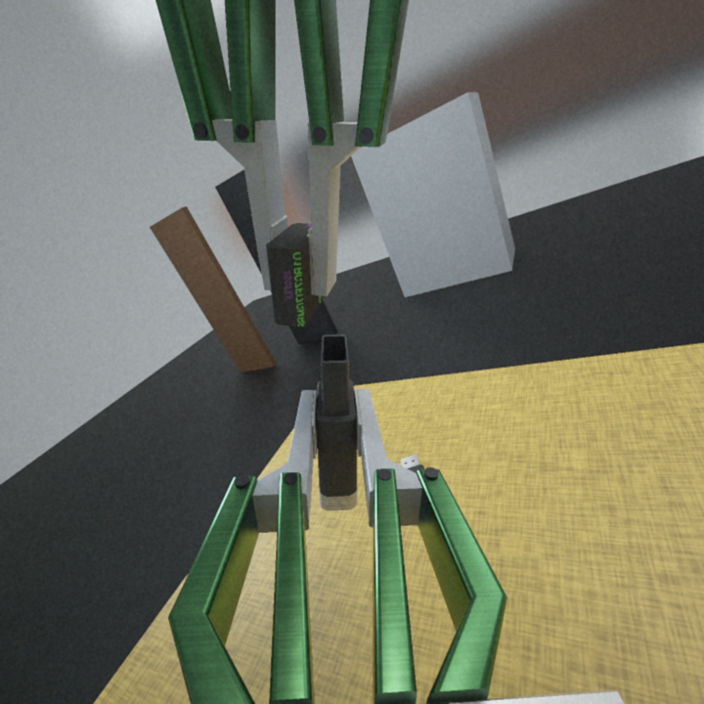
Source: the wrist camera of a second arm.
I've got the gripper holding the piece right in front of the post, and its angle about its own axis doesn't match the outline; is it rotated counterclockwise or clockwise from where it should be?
It's rotated 14° clockwise from where it should be.
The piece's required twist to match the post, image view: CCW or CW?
CCW
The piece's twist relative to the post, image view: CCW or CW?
CW
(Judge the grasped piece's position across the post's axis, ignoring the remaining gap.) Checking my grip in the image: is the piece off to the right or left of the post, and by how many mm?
Left, 14 mm
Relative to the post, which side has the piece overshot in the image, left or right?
Left
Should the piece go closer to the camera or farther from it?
Closer
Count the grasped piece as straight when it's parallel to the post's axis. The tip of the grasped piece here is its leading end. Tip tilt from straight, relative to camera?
11° away from the camera.
